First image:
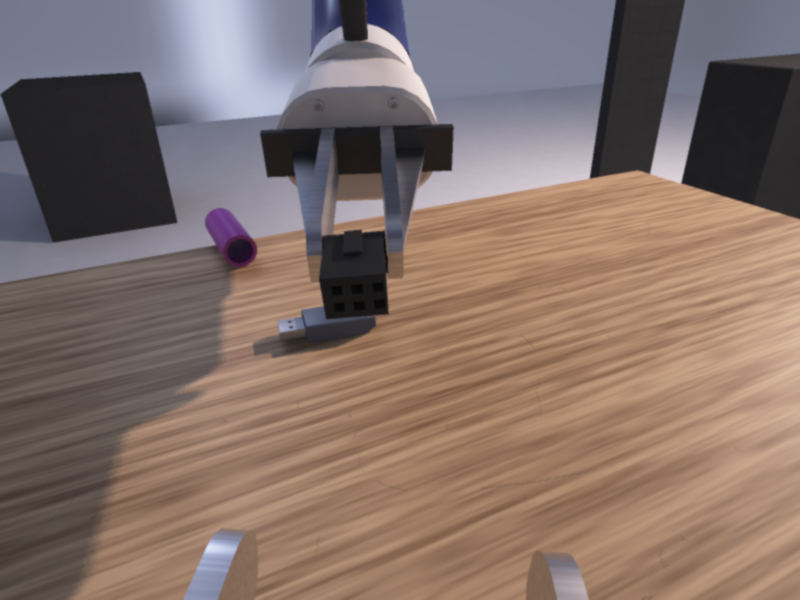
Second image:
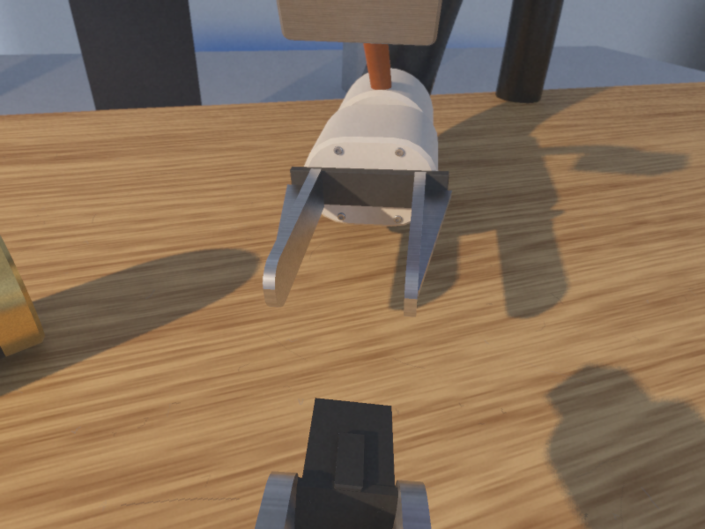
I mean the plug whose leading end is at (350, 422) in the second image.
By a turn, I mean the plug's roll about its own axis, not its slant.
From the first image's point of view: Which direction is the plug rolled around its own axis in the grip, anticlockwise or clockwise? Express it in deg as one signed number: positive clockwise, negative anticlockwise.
-3
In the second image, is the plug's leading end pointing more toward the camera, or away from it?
Away
